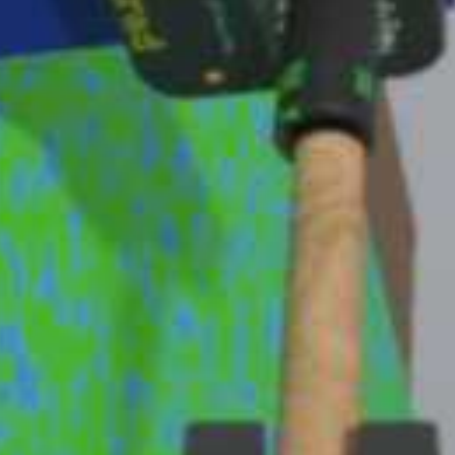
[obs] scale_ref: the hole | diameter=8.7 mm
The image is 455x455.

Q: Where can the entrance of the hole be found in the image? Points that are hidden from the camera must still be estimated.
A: (323, 142)
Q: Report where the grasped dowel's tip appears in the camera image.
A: (329, 156)
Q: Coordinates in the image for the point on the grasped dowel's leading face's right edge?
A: (364, 158)
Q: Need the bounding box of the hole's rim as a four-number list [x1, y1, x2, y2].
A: [284, 116, 361, 168]
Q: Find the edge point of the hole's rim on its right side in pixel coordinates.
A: (361, 145)
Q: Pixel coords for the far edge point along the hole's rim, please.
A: (321, 167)
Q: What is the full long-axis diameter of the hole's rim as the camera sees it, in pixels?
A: 77
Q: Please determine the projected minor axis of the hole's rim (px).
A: 51
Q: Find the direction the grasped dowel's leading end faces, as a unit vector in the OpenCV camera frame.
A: [0.04, -0.67, 0.74]
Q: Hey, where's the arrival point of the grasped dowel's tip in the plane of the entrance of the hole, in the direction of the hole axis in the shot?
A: (329, 144)
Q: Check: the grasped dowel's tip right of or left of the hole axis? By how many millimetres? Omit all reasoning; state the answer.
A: 0.8 mm right
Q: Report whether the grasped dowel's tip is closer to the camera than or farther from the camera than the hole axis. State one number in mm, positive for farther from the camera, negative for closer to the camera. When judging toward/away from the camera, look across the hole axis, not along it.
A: 0.2
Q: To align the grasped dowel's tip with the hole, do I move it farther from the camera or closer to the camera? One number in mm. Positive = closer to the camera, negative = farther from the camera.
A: 0.2
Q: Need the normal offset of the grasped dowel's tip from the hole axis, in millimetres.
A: 0.8
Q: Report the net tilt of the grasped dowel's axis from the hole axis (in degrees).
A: 1.3
